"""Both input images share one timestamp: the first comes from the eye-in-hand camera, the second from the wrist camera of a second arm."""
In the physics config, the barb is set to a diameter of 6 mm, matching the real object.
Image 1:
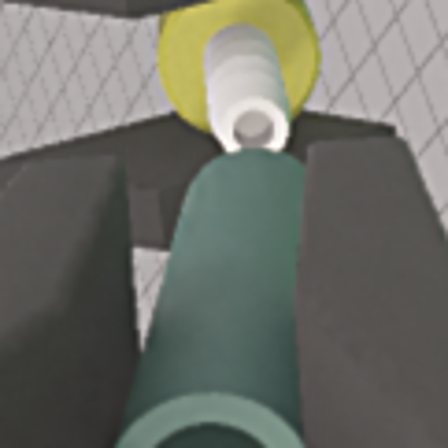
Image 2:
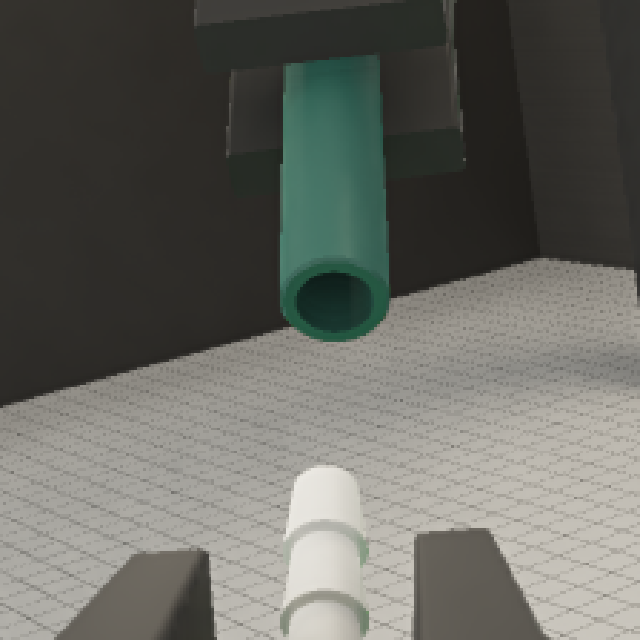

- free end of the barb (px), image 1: (253, 130)
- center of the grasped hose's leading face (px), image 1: (255, 216)
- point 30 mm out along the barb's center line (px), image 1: (273, 232)
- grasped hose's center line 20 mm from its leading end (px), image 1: (240, 306)
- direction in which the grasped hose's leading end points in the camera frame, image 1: [-0.11, -0.16, 0.98]
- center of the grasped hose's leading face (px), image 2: (334, 302)
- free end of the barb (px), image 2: (326, 490)
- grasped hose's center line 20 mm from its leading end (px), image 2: (333, 160)
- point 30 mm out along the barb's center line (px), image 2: (328, 262)
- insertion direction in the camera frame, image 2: [0.11, 0.62, -0.78]
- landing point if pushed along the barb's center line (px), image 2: (333, 480)
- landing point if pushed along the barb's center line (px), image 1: (243, 140)

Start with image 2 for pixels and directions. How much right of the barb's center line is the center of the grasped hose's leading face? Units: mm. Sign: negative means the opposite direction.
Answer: +1

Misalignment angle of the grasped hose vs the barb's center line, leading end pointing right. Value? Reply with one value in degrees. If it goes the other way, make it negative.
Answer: +1

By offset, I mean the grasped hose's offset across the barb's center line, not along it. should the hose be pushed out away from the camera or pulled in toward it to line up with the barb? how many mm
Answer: pushed out away from the camera, 1 mm

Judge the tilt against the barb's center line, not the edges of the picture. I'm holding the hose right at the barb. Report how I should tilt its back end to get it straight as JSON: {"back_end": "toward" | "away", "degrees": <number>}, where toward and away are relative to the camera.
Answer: {"back_end": "away", "degrees": 5}

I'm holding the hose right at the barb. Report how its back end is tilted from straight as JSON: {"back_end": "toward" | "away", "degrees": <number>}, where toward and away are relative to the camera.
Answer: {"back_end": "toward", "degrees": 5}
